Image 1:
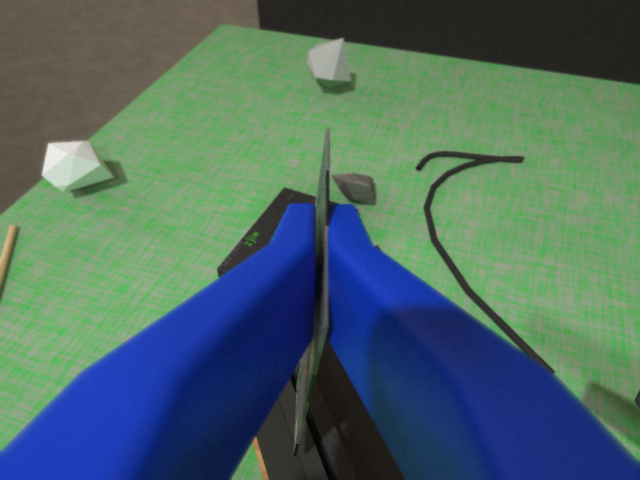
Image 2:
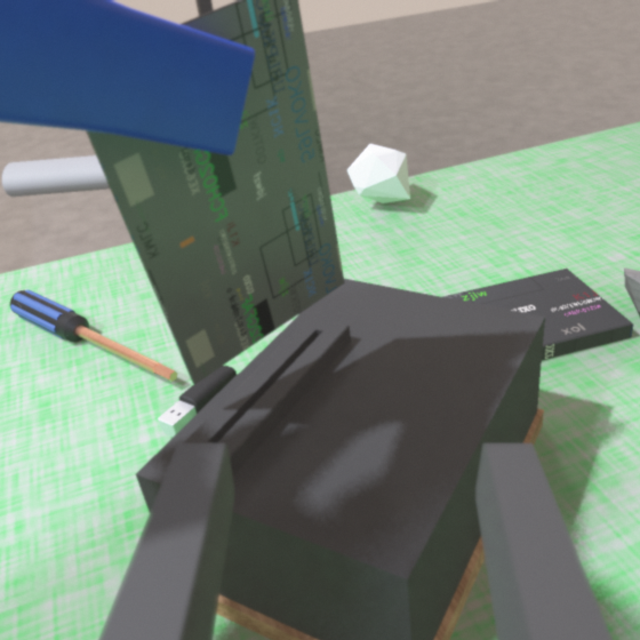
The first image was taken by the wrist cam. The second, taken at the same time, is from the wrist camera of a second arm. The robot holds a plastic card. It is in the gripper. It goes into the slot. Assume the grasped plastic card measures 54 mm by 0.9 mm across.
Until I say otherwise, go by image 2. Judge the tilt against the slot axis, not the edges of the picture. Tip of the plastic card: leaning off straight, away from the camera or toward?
Away

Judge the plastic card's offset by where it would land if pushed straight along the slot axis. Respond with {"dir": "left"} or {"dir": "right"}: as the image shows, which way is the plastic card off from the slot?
{"dir": "right"}

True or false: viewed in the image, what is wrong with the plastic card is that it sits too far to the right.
True

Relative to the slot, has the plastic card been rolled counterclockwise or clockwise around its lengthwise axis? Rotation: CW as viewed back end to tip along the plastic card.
Clockwise

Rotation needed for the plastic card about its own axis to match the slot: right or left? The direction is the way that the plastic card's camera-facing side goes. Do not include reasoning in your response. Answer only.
Right

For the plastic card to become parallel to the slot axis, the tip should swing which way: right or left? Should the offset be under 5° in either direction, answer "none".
none

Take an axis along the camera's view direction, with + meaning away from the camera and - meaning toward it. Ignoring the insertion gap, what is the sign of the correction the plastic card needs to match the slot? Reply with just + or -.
-
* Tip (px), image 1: [298, 373]
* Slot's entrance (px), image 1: [305, 406]
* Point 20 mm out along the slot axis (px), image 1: [303, 376]
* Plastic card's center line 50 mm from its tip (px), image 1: [311, 298]
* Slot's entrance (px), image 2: [271, 380]
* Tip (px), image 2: [273, 330]
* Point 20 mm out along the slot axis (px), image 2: [260, 323]
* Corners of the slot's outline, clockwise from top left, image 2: [315, 329], [323, 331], [216, 444], [207, 441]
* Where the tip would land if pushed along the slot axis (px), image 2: [280, 370]
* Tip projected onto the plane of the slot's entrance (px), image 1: [300, 394]

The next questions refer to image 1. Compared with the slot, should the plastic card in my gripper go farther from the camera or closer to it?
It should go closer to the camera.

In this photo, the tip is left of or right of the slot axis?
Left
